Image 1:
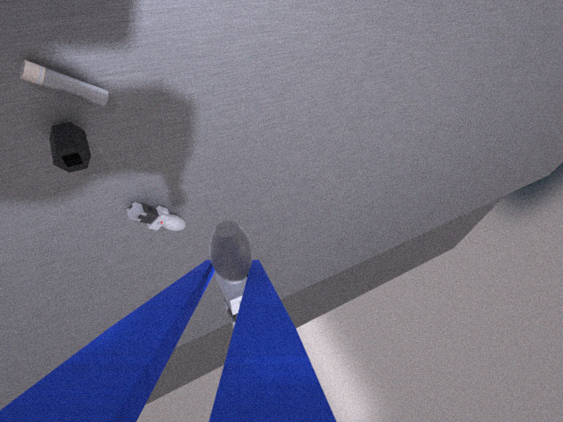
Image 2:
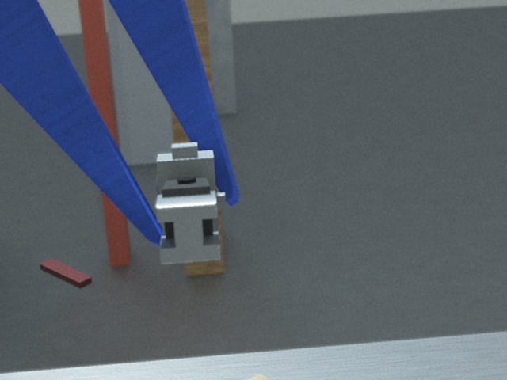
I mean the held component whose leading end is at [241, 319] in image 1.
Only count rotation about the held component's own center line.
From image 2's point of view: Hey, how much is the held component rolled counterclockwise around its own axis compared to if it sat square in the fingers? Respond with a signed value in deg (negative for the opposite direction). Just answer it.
-28
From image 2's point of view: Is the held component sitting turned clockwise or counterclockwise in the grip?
clockwise
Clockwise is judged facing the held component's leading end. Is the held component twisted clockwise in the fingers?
yes
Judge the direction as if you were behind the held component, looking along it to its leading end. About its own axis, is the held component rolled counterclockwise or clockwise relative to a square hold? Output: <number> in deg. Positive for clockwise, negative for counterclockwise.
-28
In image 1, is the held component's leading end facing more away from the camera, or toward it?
away
